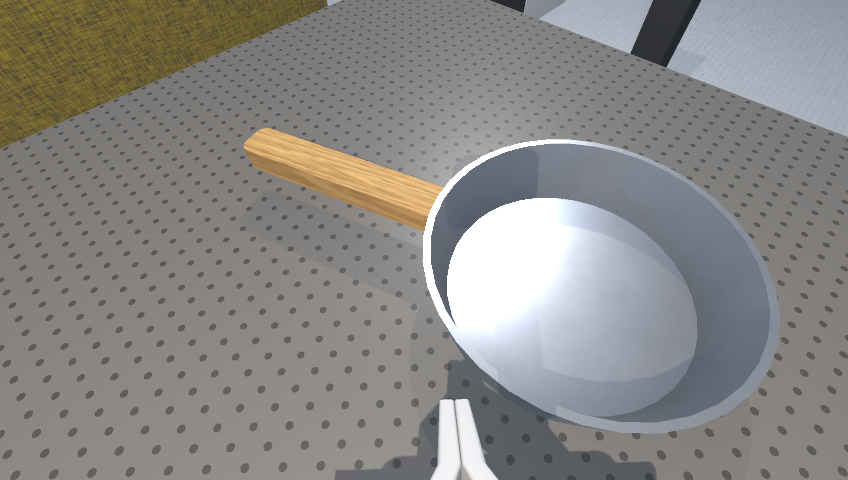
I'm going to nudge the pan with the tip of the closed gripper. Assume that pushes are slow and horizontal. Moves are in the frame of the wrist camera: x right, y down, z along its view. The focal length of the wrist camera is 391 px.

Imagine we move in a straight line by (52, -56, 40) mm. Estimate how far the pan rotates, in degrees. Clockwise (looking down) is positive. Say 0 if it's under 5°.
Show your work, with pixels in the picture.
The push goes from (454, 418) to (559, 260).
In the picture, it goes mostly up.
The center of mass is at (554, 272). Projected to the push's height, it's at (565, 250).
The push's line passes through the center of mass.
Pushing up, through the center of mass, slides it with almost no turn.
Answer: 0

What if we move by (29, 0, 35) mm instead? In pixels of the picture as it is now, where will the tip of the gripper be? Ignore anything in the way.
(511, 384)

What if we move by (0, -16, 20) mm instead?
(450, 358)
